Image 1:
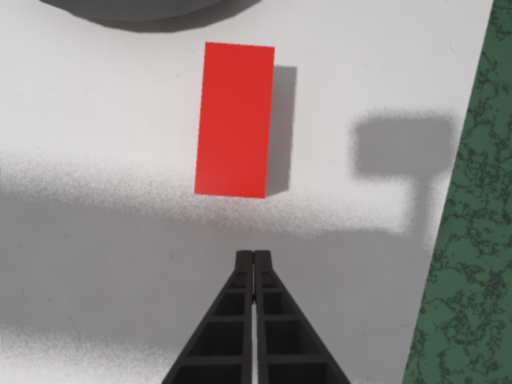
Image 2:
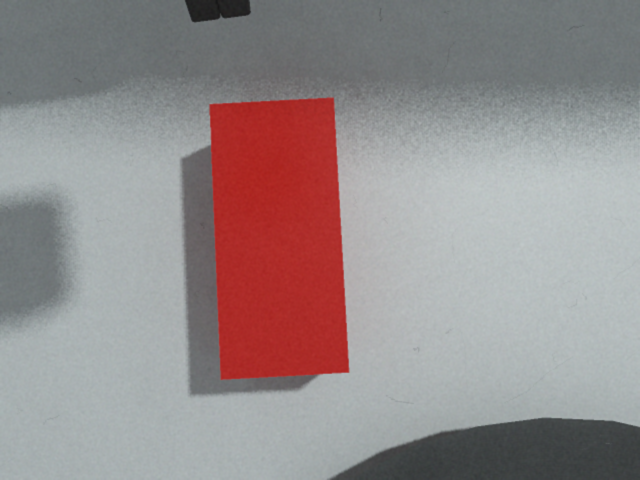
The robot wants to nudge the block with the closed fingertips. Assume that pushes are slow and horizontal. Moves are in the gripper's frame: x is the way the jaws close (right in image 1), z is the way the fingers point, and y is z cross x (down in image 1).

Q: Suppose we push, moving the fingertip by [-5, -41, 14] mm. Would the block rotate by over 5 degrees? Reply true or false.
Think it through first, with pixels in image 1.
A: The push goes from [253, 258] to [243, 183].
In image 1, it goes mostly up.
The center of mass is at [237, 129]. Projected to the push's height, it's at [235, 123].
The push's line passes through the center of mass.
Pushing up, through the center of mass, slides it with almost no turn.
Answer: false

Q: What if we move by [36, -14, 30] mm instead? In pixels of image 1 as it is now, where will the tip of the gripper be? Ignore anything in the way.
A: [305, 215]

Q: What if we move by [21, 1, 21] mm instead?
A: [284, 241]

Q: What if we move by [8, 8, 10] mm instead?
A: [265, 261]
